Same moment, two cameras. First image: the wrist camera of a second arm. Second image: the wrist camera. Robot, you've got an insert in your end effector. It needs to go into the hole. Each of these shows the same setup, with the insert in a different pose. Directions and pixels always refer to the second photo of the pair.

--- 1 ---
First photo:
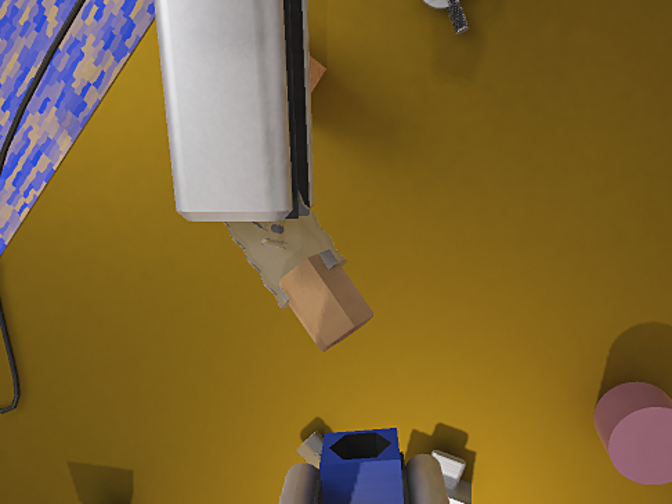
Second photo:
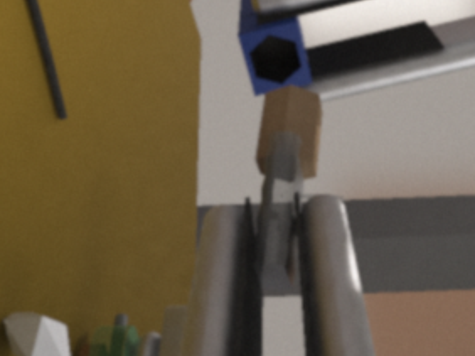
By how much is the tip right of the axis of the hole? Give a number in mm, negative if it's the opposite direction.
2.7
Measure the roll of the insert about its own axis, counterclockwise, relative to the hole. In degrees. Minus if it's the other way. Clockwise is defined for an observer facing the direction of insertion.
-7
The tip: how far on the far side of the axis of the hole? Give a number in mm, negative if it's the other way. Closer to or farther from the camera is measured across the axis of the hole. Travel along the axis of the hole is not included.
-0.4

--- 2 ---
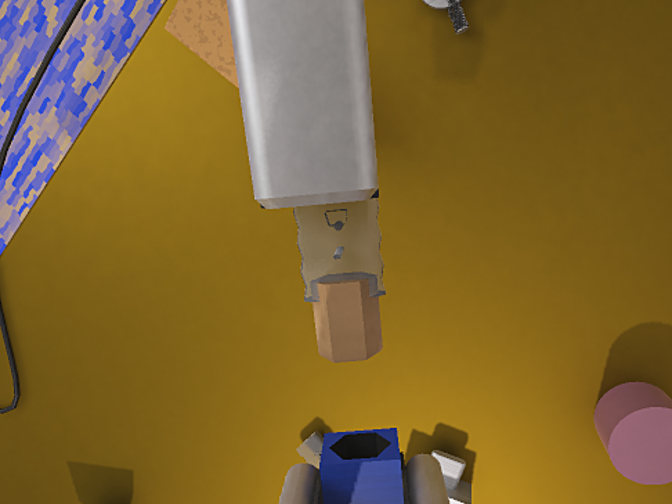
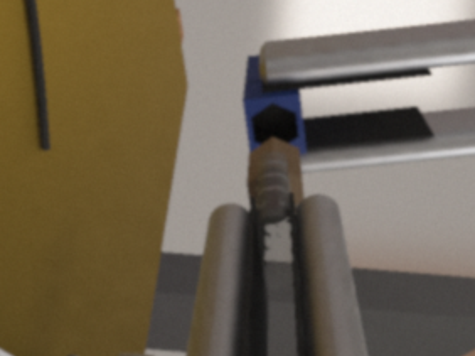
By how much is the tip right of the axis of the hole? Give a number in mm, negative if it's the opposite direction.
0.0
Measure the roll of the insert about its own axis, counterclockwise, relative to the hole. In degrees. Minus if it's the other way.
0
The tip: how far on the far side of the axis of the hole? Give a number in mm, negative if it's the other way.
0.0

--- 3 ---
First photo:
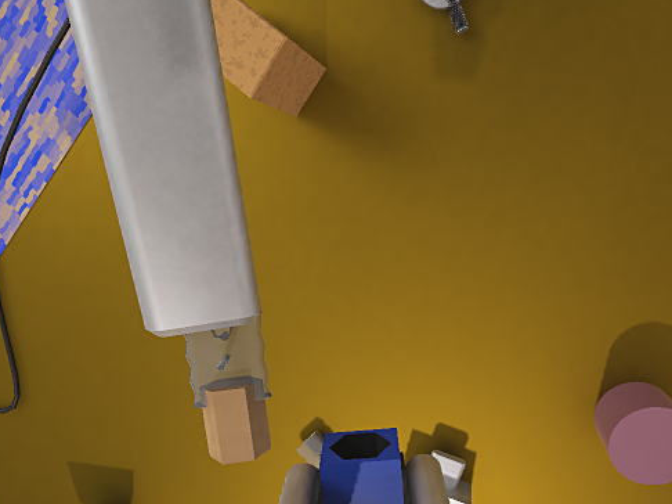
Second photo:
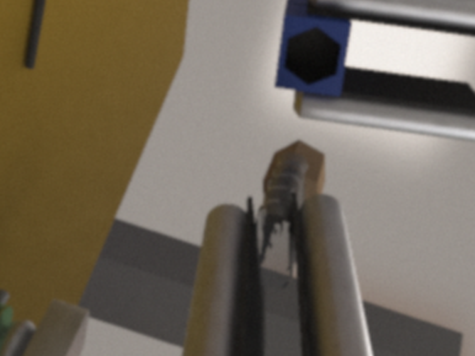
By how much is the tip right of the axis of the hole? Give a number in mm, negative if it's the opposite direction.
-1.7
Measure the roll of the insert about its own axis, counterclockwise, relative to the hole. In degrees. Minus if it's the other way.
9
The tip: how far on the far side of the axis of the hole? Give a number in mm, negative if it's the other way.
21.2

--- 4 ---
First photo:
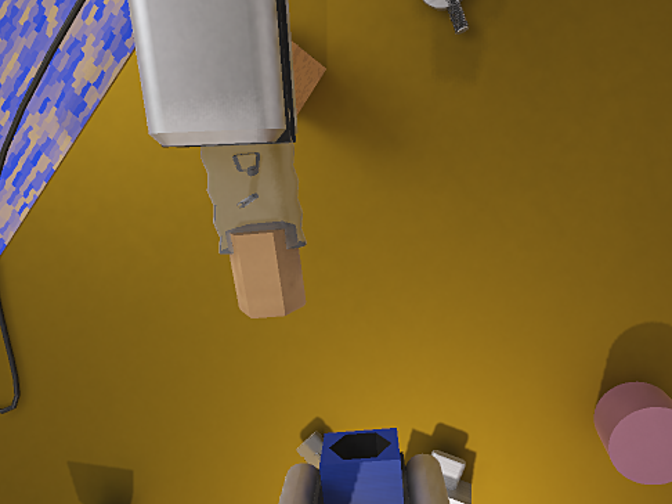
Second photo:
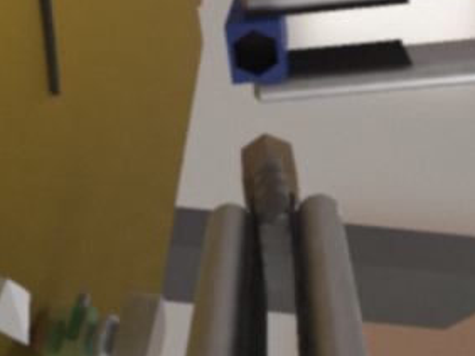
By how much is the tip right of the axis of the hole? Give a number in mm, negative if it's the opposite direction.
4.7
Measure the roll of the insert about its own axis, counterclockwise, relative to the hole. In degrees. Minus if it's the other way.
-1
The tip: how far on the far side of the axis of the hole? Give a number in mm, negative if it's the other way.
10.8

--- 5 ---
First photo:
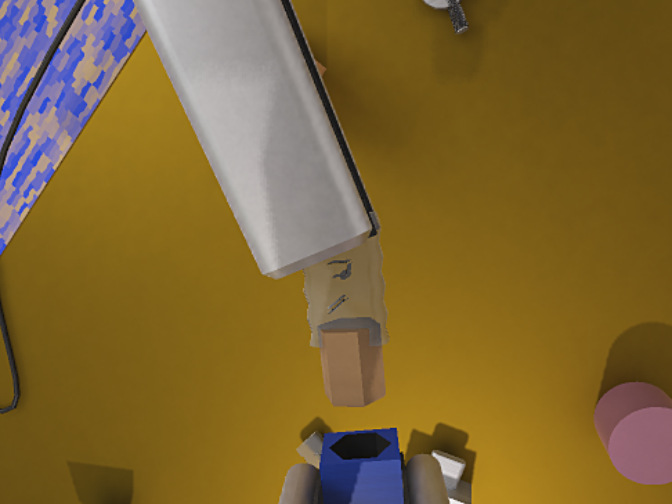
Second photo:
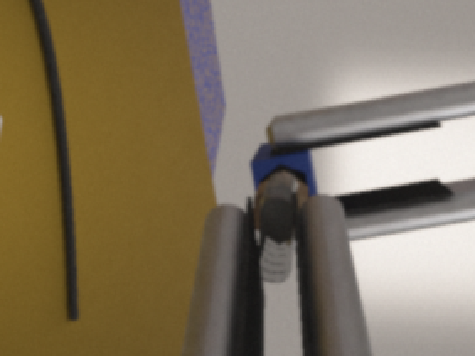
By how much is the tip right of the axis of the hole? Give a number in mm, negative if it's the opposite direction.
0.0
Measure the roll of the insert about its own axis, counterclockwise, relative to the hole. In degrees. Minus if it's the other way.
-13
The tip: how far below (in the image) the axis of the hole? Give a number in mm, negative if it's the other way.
0.0
